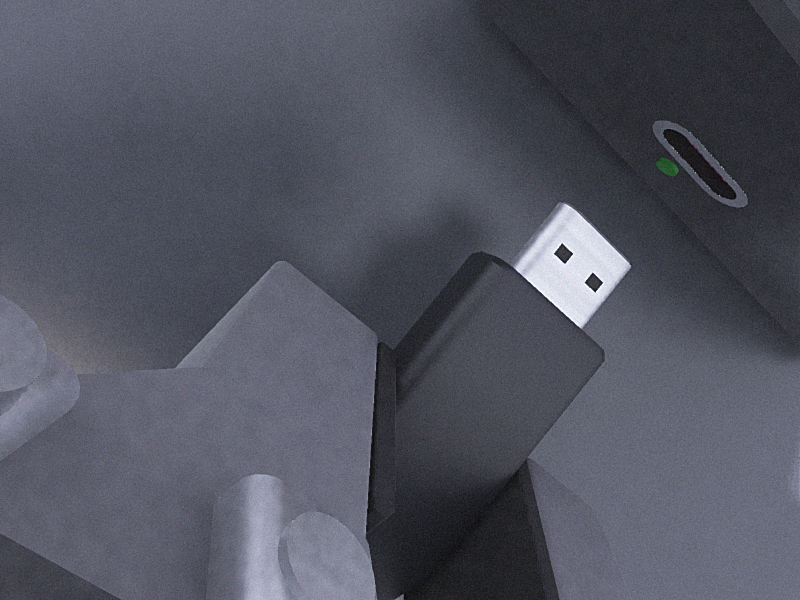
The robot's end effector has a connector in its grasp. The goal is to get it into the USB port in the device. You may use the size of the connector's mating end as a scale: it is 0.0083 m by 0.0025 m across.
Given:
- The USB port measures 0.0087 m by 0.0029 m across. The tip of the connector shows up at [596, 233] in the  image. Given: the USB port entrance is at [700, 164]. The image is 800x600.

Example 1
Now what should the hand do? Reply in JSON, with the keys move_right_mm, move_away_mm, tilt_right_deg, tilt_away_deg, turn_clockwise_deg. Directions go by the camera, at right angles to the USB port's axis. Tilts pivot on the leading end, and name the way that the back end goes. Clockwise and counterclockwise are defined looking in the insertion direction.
{"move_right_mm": 2.9, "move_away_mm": 2.3, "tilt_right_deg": -1, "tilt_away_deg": 0, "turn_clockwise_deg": -2}
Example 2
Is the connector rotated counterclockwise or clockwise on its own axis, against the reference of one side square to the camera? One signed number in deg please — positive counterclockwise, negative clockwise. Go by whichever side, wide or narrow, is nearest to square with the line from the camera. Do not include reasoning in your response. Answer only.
-28
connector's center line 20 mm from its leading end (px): [439, 429]
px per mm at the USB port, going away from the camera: 5.3
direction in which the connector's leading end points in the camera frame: [0.63, -0.78, 0.02]
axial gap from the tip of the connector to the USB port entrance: 10 mm
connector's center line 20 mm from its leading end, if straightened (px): [437, 427]
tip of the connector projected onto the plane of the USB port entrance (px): [678, 134]
